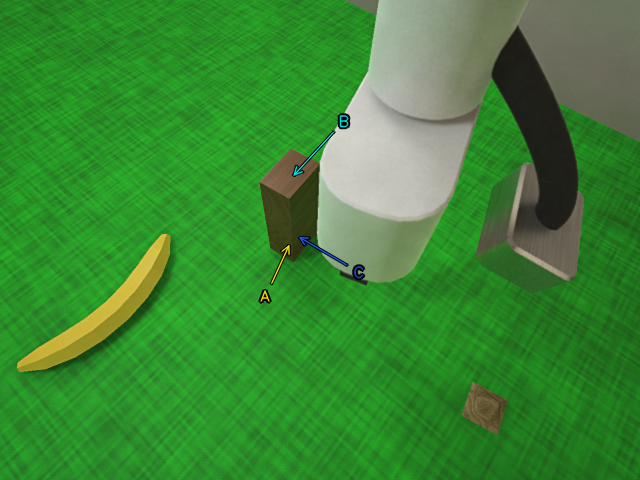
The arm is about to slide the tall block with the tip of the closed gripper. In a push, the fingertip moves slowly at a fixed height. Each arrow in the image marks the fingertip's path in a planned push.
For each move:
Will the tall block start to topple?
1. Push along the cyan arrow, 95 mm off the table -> Yes
